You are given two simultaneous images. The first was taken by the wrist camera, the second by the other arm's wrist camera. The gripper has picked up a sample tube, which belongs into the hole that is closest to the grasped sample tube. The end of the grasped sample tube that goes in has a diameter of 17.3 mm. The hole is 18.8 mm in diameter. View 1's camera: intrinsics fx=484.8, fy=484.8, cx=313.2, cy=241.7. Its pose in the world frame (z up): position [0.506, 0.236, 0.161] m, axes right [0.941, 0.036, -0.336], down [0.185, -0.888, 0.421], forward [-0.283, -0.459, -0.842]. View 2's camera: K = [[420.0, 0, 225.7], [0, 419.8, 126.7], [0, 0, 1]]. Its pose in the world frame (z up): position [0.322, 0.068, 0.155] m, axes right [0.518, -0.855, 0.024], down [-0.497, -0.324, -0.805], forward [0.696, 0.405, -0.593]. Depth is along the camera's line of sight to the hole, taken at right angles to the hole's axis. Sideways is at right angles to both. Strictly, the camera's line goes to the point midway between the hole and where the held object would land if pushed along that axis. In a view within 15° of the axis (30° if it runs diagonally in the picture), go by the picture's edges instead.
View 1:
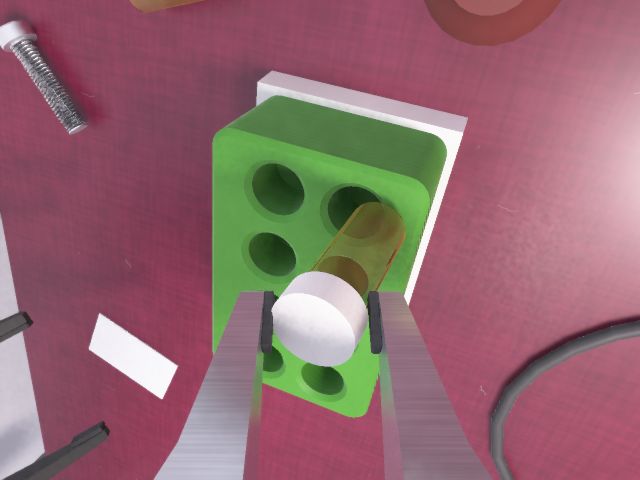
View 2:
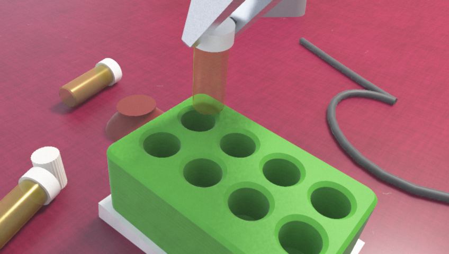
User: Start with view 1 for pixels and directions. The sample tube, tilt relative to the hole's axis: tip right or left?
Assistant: right
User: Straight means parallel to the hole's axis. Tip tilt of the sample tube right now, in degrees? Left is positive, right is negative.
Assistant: -3°
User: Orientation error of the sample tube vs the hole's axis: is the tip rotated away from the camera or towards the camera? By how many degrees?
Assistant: 1° towards
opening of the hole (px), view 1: (353, 216)
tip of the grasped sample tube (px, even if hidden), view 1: (378, 226)
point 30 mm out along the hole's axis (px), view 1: (321, 269)
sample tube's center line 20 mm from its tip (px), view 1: (356, 261)
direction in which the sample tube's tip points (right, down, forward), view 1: [0.41, -0.50, 0.77]
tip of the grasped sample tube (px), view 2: (208, 105)
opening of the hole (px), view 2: (198, 117)
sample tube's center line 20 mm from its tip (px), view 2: (210, 75)
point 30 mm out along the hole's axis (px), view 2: (202, 70)
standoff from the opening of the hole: 3 mm
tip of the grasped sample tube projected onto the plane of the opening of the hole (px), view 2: (207, 109)
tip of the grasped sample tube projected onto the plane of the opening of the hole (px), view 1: (381, 221)
